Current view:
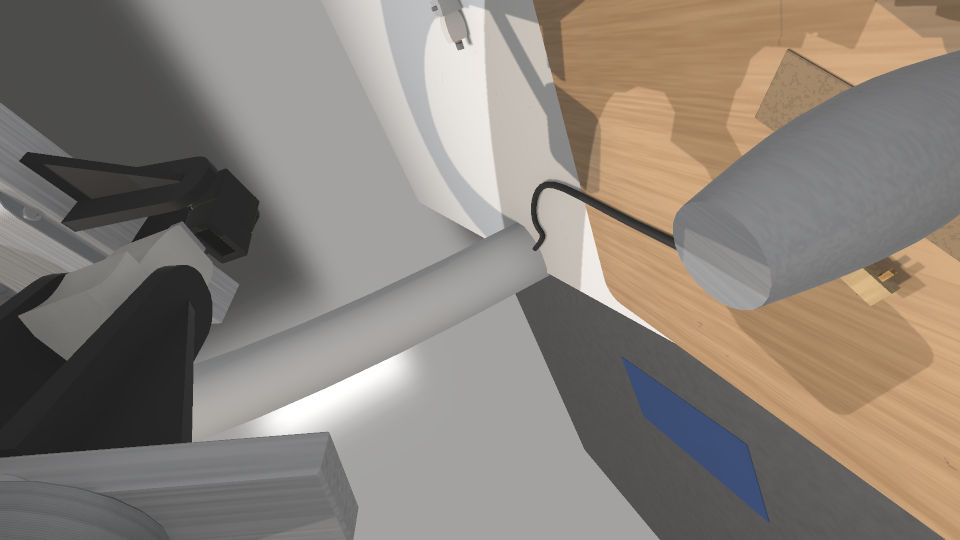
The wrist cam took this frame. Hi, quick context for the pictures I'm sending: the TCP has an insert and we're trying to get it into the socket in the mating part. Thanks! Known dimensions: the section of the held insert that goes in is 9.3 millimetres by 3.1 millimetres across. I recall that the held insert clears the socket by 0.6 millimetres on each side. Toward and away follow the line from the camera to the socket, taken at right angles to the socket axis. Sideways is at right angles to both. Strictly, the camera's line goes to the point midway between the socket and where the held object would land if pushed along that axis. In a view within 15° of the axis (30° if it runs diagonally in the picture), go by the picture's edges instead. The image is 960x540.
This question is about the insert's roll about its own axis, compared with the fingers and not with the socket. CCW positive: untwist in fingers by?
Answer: -17°

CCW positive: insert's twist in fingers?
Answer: +17°

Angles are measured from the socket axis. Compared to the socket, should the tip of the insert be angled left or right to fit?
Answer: Left.

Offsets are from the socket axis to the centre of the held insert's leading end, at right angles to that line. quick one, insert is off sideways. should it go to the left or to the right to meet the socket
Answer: to the right

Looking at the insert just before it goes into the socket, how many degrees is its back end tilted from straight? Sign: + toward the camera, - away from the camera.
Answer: +10°

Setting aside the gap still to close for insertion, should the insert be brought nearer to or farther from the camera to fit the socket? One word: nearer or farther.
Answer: farther
